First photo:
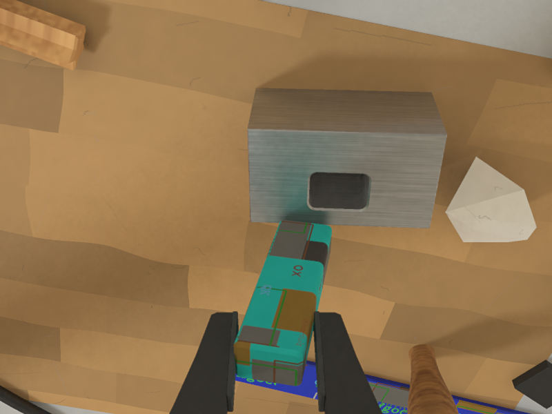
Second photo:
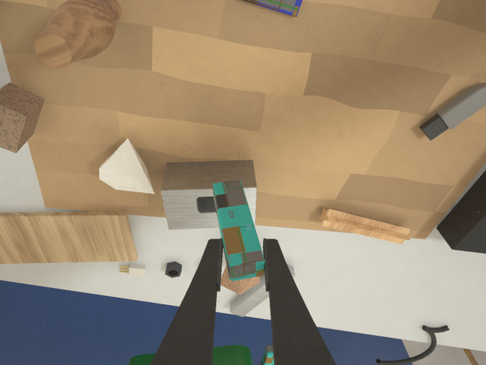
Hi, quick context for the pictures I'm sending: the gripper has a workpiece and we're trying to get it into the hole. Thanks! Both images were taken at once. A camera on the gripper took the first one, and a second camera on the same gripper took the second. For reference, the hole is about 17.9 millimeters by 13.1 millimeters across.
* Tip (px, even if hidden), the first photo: [305, 236]
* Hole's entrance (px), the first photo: [338, 192]
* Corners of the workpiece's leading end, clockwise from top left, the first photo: [282, 220], [329, 226], [327, 252], [282, 246]
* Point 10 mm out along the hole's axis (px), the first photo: [339, 211]
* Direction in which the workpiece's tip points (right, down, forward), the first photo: [0.20, -0.51, 0.84]
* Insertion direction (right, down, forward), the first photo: [0.06, -0.58, 0.82]
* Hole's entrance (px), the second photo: [211, 205]
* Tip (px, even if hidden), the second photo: [226, 188]
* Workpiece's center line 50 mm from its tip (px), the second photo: [244, 260]
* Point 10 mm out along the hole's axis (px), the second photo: [211, 216]
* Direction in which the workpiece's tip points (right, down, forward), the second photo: [-0.20, -0.66, 0.72]
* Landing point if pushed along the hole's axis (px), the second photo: [226, 185]
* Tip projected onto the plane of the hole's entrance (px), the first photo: [305, 231]
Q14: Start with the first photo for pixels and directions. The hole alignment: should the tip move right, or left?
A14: Right
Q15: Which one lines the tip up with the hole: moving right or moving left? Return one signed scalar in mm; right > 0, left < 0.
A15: 10
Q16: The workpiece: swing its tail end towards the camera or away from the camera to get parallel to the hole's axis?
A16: Away
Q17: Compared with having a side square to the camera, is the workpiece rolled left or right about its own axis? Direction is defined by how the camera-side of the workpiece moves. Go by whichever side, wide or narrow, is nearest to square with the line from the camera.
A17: Left
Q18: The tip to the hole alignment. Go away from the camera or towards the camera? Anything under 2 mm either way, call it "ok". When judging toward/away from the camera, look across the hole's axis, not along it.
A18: Towards
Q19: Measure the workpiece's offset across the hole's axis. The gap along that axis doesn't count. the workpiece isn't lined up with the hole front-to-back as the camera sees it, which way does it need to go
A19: forward, toward the camera
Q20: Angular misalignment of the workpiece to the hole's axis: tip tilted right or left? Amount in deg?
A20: Right, 8.1°
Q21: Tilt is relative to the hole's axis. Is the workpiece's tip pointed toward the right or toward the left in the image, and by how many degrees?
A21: Toward the right, 8.1°
